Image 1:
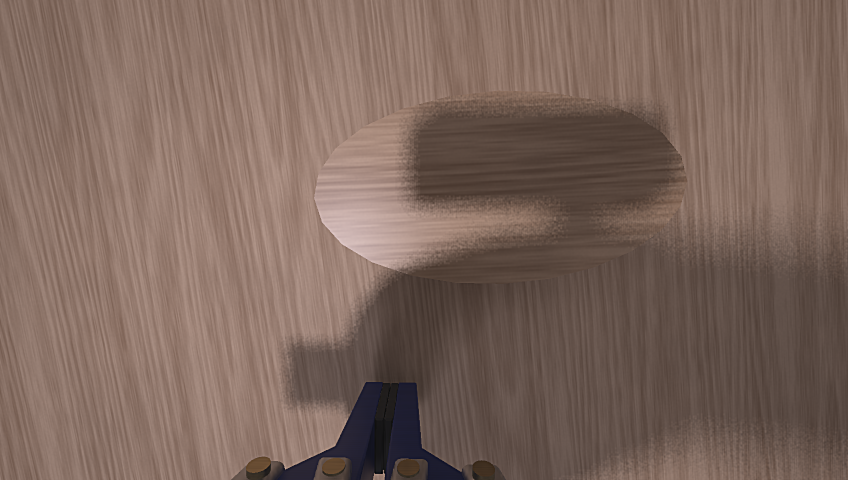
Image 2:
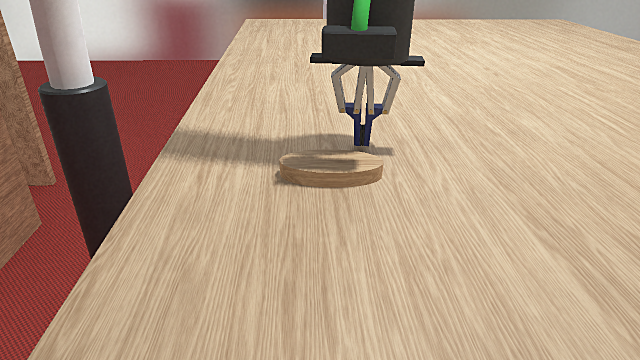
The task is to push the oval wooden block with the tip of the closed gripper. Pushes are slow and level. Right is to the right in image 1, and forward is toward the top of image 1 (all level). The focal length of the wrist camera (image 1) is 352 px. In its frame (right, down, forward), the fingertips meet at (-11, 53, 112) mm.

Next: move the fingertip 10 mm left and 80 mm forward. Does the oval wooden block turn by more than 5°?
Yes.

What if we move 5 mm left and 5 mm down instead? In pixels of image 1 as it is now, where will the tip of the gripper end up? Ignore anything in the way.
(378, 397)
